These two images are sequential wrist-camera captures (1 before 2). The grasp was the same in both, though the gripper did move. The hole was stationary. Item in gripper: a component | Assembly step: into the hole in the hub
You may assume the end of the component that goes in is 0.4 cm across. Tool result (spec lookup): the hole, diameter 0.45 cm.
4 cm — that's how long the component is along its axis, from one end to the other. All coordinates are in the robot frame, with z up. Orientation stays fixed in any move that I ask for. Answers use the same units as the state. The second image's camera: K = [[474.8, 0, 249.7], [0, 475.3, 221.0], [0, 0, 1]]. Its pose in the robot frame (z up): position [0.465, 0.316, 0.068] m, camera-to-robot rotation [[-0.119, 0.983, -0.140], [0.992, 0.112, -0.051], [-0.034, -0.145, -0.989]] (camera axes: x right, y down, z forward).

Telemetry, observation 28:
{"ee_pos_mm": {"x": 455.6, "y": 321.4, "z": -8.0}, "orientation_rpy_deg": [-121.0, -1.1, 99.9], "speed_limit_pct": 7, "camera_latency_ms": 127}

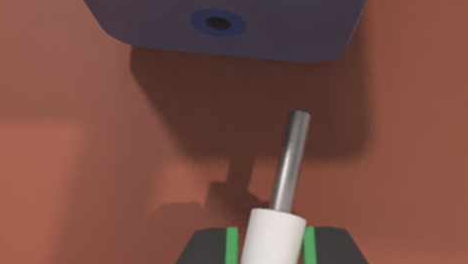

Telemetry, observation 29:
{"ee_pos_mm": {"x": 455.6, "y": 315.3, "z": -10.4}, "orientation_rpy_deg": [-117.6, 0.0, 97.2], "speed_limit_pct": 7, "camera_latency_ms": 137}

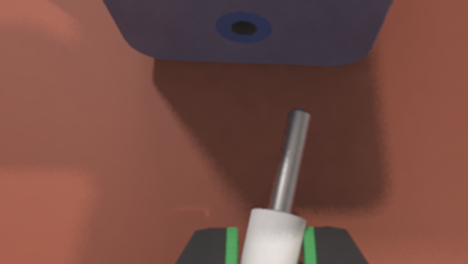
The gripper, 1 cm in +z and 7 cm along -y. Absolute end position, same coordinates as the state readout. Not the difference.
{"x": 455.6, "y": 245.3, "z": -0.4}
